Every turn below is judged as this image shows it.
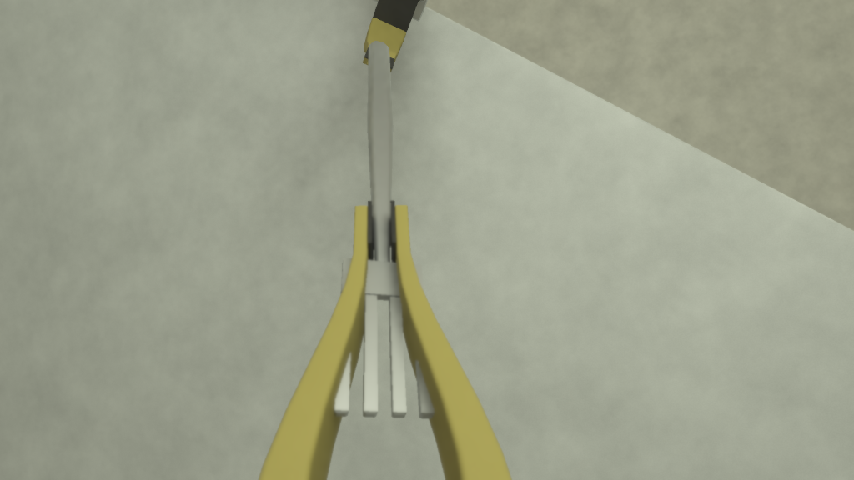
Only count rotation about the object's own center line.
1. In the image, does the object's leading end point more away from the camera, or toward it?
Away

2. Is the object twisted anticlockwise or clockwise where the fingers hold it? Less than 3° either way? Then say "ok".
Clockwise

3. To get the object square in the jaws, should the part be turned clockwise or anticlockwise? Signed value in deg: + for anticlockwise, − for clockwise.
9.4
